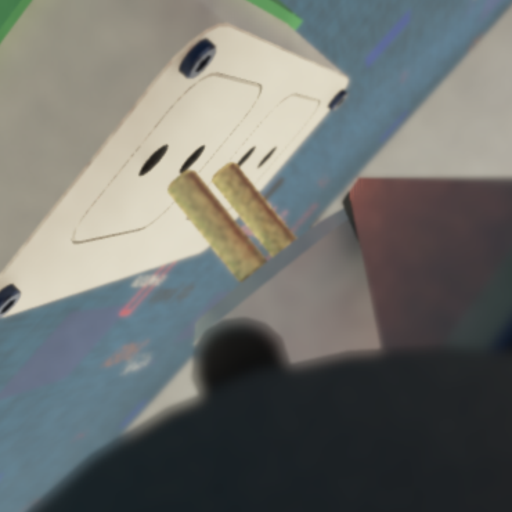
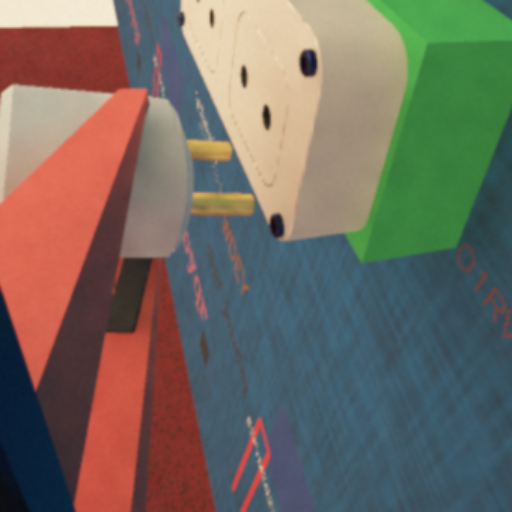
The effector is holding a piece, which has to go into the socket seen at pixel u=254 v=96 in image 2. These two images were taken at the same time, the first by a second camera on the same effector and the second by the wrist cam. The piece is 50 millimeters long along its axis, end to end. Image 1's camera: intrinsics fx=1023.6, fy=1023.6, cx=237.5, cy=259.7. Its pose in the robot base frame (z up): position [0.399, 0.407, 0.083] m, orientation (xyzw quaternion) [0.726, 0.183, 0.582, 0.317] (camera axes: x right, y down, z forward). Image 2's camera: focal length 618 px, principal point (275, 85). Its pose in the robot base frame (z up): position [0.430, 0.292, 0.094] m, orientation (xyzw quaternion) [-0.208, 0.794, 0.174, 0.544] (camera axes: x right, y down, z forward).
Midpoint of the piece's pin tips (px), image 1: (201, 173)
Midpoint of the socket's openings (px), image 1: (174, 159)
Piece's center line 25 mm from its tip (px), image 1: (320, 321)
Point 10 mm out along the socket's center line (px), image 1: (220, 202)
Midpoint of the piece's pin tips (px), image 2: (240, 176)
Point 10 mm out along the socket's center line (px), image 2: (215, 98)
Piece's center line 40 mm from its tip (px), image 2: (47, 168)
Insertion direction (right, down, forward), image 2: [0.94, -0.05, 0.35]
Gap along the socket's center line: 9.6 mm
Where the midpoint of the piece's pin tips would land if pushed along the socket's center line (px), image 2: (280, 172)
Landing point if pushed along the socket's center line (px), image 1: (149, 126)
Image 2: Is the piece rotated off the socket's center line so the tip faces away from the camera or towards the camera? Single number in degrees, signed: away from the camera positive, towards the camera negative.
4.4
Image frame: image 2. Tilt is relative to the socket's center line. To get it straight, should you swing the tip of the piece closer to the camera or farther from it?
closer
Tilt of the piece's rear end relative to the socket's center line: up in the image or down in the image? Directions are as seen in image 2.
Up
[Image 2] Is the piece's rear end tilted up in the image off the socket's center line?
Yes
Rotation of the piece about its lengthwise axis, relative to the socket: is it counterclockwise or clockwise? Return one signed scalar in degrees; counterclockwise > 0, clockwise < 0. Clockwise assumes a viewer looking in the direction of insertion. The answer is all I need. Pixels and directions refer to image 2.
1.9
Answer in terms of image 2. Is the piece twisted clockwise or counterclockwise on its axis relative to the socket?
Counterclockwise
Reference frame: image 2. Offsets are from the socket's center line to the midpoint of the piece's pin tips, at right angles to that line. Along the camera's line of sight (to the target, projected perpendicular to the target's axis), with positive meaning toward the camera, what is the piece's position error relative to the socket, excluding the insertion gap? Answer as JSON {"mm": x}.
{"mm": 14.2}
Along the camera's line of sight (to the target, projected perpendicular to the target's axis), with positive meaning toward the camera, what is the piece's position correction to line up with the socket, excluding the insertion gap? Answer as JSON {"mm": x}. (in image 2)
{"mm": -14.2}
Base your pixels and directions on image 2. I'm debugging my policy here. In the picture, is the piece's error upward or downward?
Downward
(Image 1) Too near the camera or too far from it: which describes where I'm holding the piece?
Too near the camera.
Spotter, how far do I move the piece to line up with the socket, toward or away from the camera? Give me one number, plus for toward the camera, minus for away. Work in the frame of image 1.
-23.3 mm
